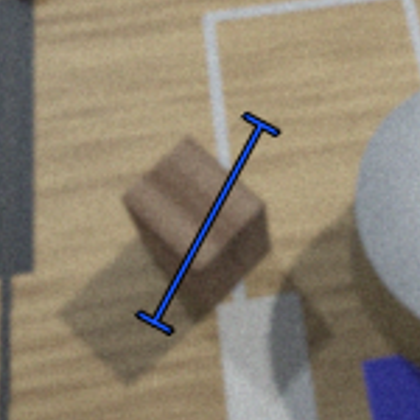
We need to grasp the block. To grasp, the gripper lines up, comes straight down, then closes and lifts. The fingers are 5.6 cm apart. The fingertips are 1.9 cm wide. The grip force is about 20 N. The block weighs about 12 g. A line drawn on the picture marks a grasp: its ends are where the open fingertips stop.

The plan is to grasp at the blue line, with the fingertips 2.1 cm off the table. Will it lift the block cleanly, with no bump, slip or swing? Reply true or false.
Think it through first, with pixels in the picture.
Open fingertips: (154, 322) and (261, 124)
Way in: clear.
The fingers overlap it by 1.4 cm from their tips.
Width at the pads: 2.5 cm
Once gripped, the pads press on it head-on.
Weight: about 12 g
Center of mass: (200, 225), 0.3 cm horizontally from the middle of where it's gripped
The pads can hold that.
Answer: true
